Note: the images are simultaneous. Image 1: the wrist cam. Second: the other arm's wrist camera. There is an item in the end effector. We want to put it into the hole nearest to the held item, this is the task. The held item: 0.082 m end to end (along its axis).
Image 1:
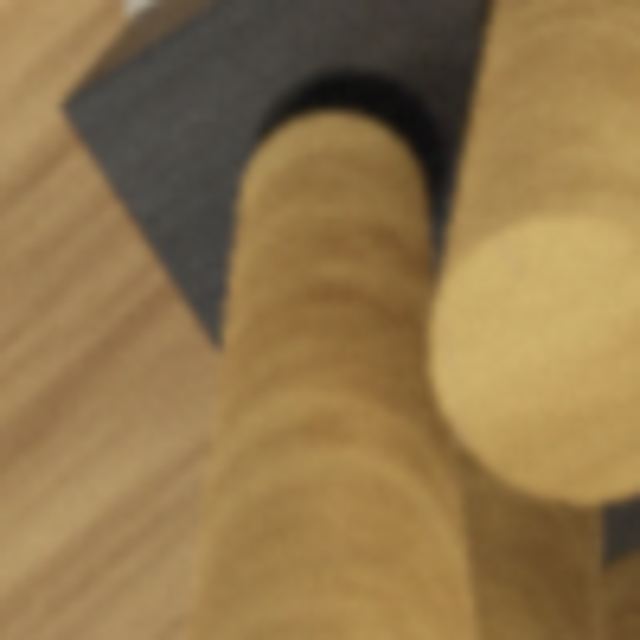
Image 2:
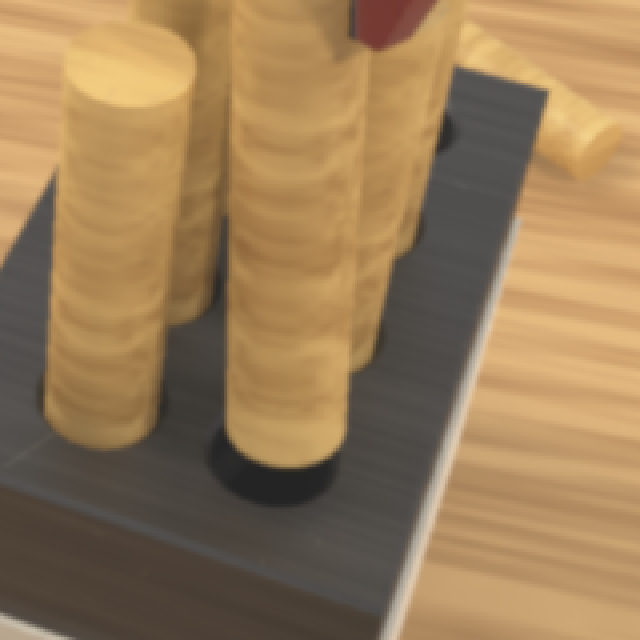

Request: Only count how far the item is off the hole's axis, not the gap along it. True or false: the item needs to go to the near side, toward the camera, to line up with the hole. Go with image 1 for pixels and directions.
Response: True

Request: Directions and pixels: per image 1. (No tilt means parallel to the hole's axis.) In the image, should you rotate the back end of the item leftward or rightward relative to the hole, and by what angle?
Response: Leftward, 8°

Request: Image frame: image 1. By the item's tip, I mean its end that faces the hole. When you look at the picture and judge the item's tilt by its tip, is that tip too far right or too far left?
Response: The tip is too far left.

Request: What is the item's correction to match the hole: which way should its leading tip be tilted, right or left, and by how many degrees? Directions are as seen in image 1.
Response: Right, 8 degrees
